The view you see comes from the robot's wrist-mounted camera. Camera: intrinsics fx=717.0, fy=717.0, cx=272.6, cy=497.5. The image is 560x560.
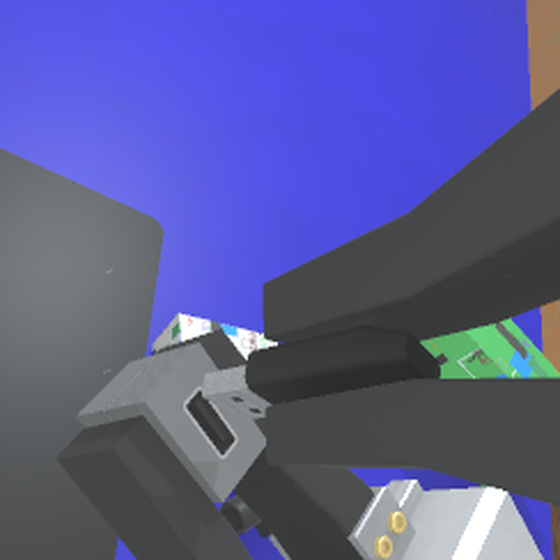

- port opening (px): x=211, y=423
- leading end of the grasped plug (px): x=223, y=398
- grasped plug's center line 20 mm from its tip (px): x=314, y=381
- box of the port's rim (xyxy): [184, 389, 236, 456]
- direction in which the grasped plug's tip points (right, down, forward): [-0.80, 0.06, 0.60]
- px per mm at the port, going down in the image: 5.3
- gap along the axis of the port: 5.4 mm
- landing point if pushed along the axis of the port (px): x=205, y=401
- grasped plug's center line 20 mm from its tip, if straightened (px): x=304, y=382
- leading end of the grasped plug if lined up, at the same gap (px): x=230, y=420
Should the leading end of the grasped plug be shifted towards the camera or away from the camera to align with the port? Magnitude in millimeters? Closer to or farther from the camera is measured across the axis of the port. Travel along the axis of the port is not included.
away, 0.5 mm
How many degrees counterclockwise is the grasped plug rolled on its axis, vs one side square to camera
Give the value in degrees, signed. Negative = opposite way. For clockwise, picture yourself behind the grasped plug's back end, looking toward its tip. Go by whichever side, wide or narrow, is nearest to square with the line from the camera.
-29
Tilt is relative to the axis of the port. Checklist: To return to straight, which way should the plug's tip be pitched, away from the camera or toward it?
The tip should be pitched 8° away from the camera.
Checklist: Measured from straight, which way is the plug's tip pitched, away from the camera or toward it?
The tip is pitched 8° toward the camera.
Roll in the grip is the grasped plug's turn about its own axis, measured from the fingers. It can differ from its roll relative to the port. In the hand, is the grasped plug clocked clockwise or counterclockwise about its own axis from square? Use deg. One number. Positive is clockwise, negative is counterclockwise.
16
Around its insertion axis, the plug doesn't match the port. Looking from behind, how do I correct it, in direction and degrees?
Clockwise by 29°
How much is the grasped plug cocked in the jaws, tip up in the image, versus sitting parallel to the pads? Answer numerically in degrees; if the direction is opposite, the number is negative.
-2
